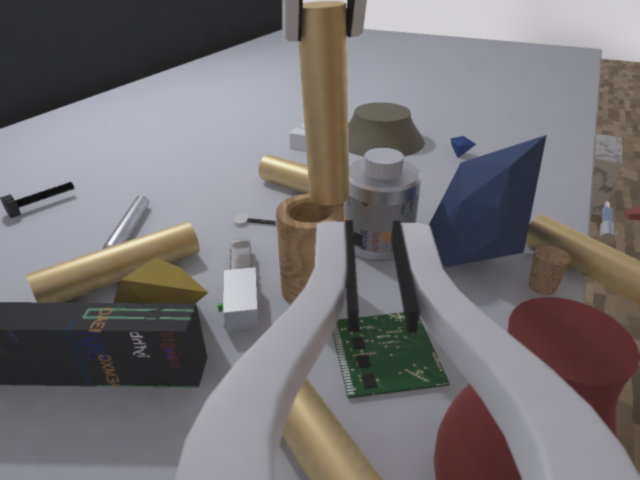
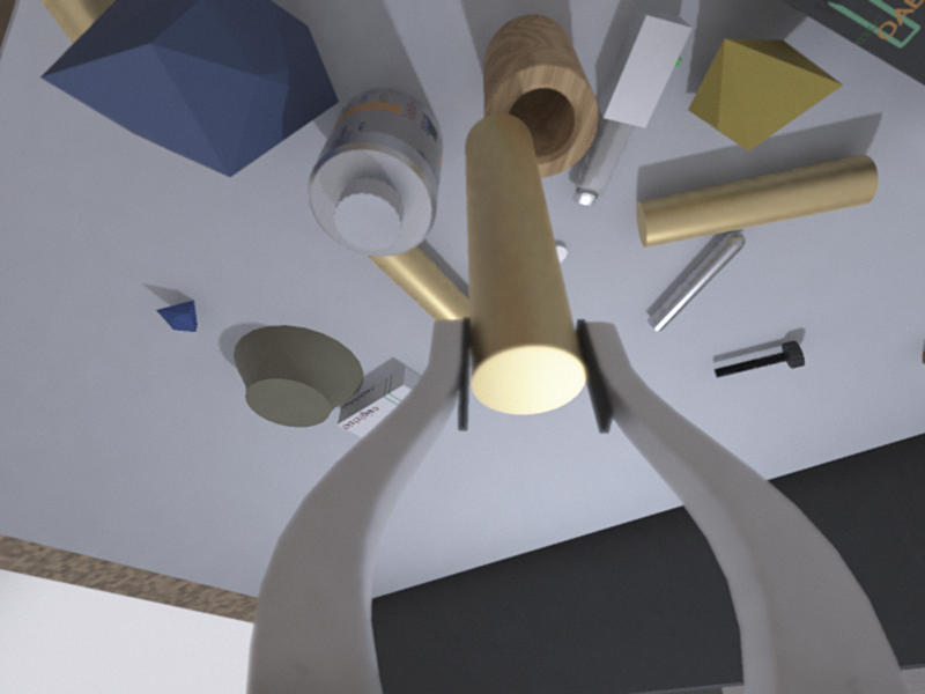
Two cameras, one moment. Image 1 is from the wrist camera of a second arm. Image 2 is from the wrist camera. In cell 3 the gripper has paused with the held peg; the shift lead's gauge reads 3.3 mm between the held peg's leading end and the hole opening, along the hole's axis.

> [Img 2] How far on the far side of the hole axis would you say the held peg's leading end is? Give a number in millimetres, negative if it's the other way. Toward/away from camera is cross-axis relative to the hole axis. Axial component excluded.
3.3
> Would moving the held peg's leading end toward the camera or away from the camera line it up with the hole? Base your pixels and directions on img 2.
toward
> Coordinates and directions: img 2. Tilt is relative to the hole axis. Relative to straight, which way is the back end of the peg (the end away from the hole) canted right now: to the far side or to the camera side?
Far side
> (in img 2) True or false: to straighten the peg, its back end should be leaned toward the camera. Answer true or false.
true
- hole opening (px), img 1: [309, 209]
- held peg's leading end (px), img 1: [329, 195]
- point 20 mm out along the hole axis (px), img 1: [309, 180]
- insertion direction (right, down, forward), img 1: [0.01, 0.83, 0.56]
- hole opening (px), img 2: [540, 126]
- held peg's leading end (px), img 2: [498, 147]
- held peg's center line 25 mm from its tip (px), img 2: [503, 183]
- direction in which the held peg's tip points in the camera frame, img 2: [-0.02, -0.75, 0.66]
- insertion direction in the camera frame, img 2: [0.01, -0.73, 0.69]
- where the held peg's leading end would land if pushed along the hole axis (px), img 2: [498, 143]
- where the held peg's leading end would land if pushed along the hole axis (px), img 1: [329, 200]
